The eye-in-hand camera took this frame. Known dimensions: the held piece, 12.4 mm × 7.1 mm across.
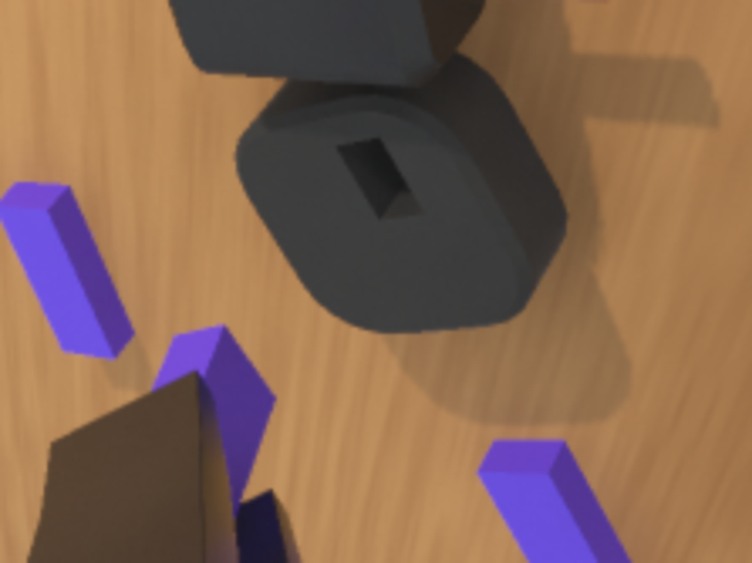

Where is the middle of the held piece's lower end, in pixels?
(225, 366)
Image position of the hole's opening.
(379, 180)
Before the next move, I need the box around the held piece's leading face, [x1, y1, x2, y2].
[174, 323, 276, 408]
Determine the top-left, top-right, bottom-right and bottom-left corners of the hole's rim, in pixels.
(334, 146), (379, 137), (424, 213), (379, 221)
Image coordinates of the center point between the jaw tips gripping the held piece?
(170, 478)
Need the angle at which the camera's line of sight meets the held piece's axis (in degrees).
48 deg
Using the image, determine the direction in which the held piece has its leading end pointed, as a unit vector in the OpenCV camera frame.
[0.35, -0.61, 0.71]
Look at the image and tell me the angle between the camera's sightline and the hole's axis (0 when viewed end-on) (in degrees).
46 deg
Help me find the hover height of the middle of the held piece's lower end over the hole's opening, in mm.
37 mm
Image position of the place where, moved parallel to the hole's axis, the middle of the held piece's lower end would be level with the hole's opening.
(360, 180)
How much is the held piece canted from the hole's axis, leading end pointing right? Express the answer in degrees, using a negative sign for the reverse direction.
-11
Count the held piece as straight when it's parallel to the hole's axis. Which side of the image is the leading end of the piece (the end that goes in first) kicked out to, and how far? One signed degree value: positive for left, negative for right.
11°
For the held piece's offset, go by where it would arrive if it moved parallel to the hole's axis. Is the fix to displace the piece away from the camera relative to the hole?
No
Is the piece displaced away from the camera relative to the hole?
Yes
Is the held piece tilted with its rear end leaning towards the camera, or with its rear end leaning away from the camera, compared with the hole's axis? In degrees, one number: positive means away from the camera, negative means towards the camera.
-8
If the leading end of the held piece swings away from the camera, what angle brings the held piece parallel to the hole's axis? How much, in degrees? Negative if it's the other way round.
-8
